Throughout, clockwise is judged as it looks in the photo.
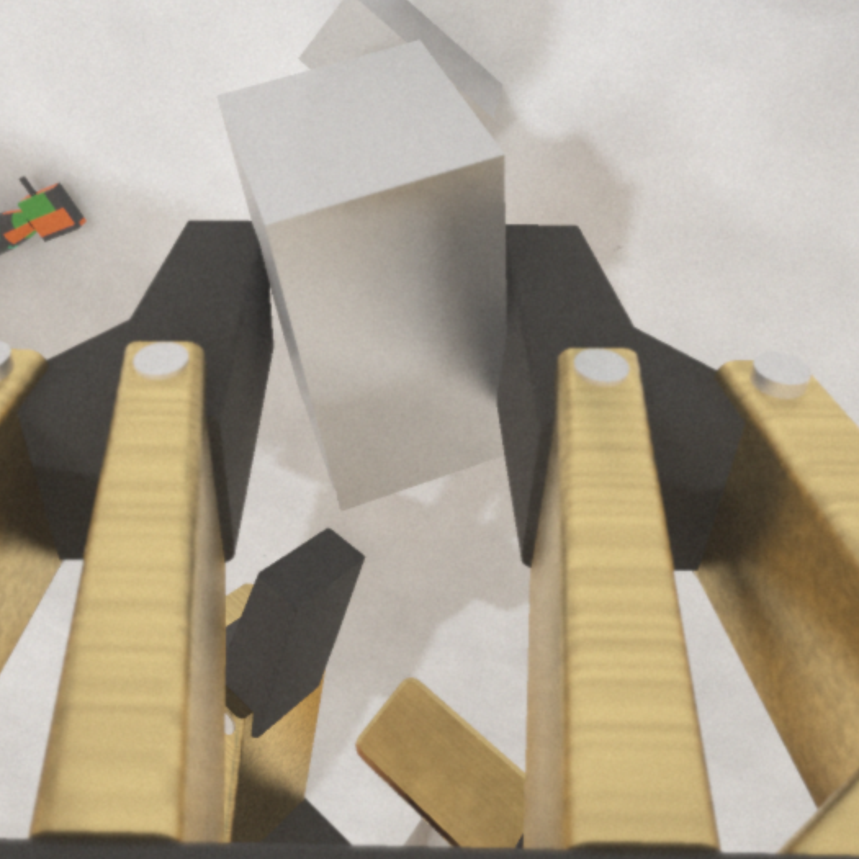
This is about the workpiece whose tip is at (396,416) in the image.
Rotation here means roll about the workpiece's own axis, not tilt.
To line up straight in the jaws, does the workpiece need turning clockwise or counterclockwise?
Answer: Clockwise
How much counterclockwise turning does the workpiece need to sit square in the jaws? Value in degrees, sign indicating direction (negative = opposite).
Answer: -19
